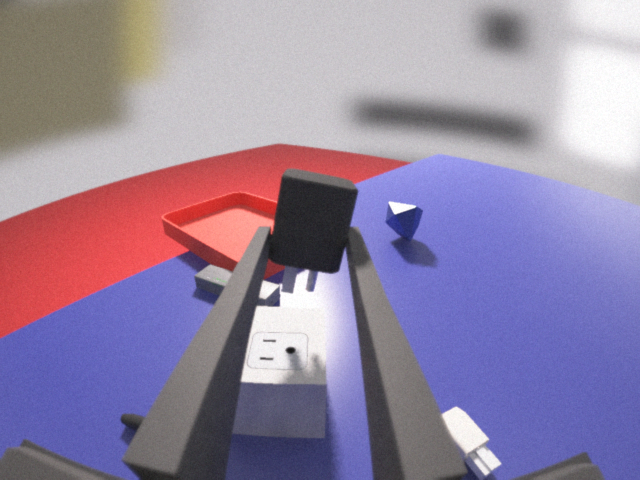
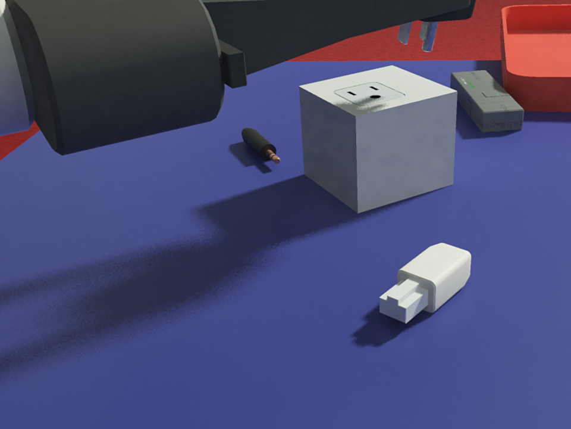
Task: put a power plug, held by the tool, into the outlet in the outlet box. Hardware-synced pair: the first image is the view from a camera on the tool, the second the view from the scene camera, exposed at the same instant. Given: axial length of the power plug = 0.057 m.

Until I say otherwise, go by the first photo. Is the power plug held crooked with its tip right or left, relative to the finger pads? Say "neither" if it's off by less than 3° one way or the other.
Left
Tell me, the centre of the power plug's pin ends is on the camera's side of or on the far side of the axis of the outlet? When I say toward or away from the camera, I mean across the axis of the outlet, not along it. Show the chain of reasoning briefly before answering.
The first photo: tip at [298, 288], outlet at [278, 349]
The second photo: tip at [419, 45], outlet at [368, 93]
Let g be the gap along the axis, d the offset away from the first photo's camera, and s the offset to the right in the first photo
s ≈ 11.5 mm
In the first photo it looks 29.7 mm out along the axis: 0.71 g + 0.7 d - 0.04 s = 29.7
In the second photo it looks 23.9 mm across the axis (right is positive): 0.78 d + 0.63 s = 23.9
Solving: g = 21.4 mm, d = 21.4 mm
Answer: Far side
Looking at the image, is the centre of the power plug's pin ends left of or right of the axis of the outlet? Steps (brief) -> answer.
Tip at [298, 288], outlet at [278, 349]
Gap along the axis ≈ 21.2 mm
Pushed straight in, it lands at [299, 321]
Its miss has a component of 22.5 px right
Scale that way ≈ 1.95 px/mm
Offset = 22.5 / 1.95 = 11.5 mm
Answer: Right
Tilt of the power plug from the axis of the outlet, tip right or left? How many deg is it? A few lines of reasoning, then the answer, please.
Tip at [298, 288]
50 mm back along its center line: [317, 192]
If it were straight, that would be at [295, 193]
The difference has a component of 22.6 px right
At about 2.24 px/mm, that's 22.6 / 2.24 = 10.1 mm
Its top leans asin(10.1 / 50) = 12° that way, so its tip points left
Answer: Left, 12°
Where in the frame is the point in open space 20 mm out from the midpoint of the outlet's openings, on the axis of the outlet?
[275, 318]
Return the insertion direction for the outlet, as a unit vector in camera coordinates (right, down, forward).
[-0.01, 0.90, 0.43]
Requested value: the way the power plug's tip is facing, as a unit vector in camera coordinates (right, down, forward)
[-0.20, 0.93, 0.32]
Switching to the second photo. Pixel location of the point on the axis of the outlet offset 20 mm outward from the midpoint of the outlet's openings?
[368, 52]
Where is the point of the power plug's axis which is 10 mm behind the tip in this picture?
[424, 24]
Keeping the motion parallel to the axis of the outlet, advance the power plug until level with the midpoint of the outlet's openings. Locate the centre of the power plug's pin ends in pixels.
[418, 88]
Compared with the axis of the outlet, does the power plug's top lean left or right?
Right
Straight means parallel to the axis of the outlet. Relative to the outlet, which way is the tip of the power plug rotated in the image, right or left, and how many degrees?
Left, 11 degrees
